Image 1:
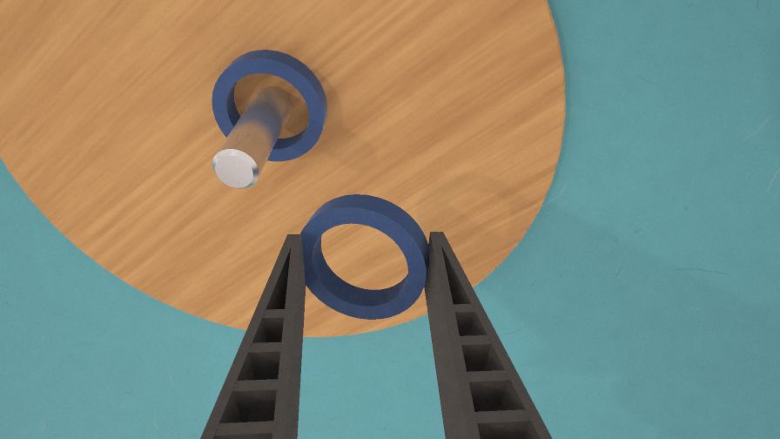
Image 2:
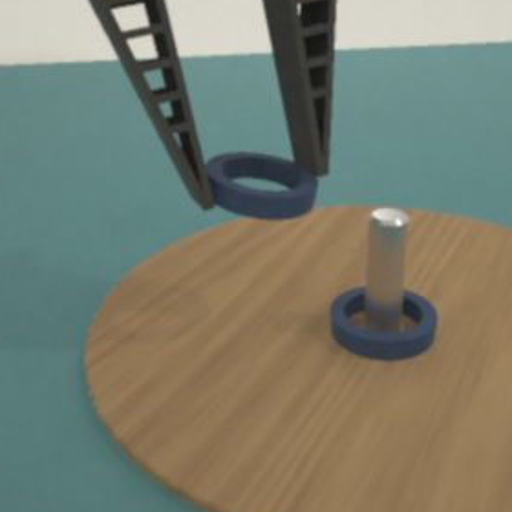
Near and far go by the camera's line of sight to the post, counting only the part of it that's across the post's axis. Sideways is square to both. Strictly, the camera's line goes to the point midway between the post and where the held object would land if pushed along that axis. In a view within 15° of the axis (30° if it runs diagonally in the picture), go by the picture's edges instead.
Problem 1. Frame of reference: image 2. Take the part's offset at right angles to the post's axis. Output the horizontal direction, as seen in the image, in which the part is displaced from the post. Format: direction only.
left
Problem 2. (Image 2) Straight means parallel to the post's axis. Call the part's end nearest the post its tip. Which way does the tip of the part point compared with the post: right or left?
Left
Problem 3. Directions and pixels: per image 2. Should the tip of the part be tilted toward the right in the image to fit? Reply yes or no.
yes
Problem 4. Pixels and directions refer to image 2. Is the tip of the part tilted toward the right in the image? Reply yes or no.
no
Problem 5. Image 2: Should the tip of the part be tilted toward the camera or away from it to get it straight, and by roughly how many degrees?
Toward the camera, 2°
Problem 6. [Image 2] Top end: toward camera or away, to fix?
away
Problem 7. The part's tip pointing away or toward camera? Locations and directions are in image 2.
away
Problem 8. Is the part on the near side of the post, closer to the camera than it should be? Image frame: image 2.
No
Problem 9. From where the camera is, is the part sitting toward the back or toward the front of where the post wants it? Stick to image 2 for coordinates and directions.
back
